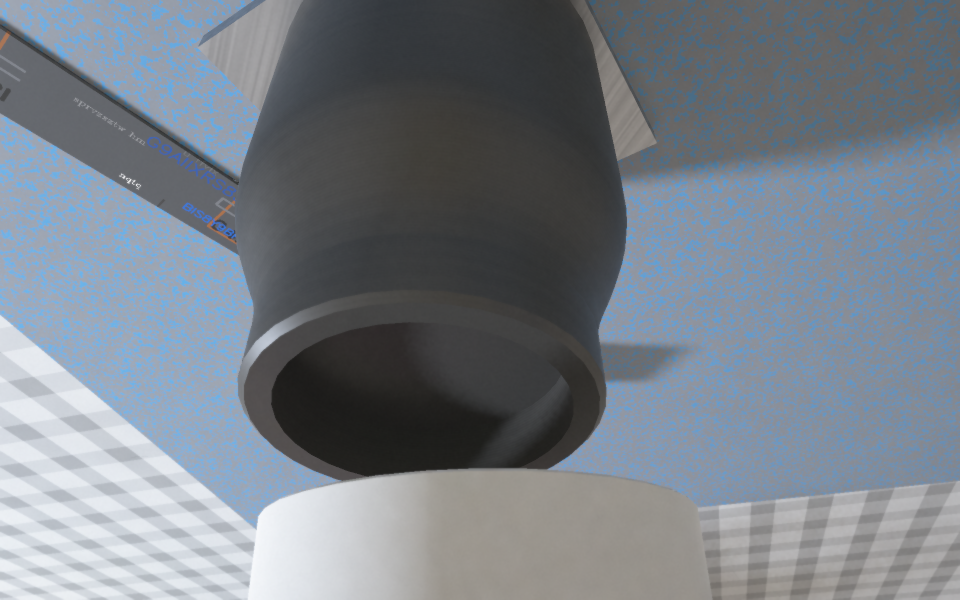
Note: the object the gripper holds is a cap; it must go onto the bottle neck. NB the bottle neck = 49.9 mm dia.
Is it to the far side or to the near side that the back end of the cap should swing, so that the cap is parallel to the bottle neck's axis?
Near side
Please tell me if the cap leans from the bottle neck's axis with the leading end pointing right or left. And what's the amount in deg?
Left, 1°
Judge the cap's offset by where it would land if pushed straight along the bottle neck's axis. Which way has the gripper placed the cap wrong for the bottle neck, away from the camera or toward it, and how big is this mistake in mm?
Away from the camera, 4.5 mm.
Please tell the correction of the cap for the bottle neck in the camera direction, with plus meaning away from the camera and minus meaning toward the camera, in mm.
-4.5 mm
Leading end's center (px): (479, 524)
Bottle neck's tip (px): (424, 416)
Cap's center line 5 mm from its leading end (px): (479, 565)
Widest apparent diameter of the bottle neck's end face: 355 px
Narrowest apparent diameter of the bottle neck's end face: 189 px
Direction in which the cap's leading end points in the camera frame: [-0.02, -0.88, 0.47]
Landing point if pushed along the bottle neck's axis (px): (478, 433)
